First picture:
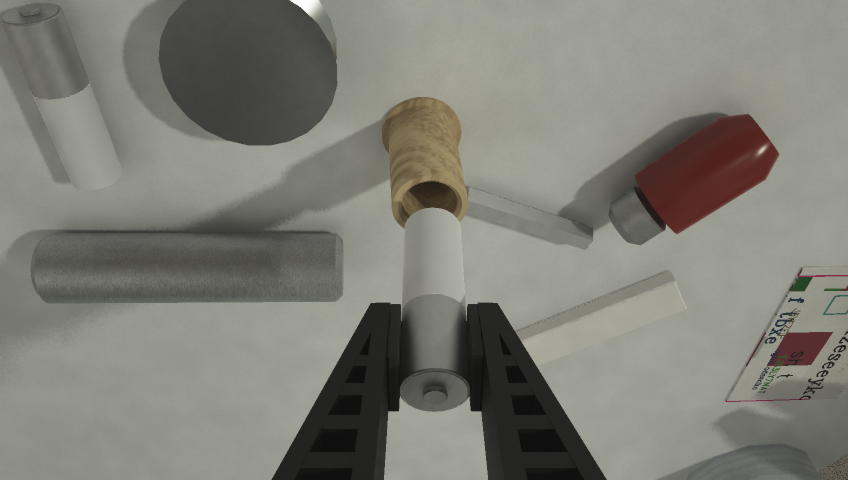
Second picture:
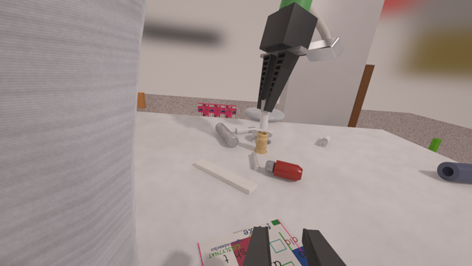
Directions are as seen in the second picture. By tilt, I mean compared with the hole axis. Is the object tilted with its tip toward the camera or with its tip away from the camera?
It's tilted 3° with its tip toward the camera.
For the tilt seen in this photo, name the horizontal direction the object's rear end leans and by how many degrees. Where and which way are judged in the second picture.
Left, 2°
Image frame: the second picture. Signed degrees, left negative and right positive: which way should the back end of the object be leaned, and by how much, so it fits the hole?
+2°
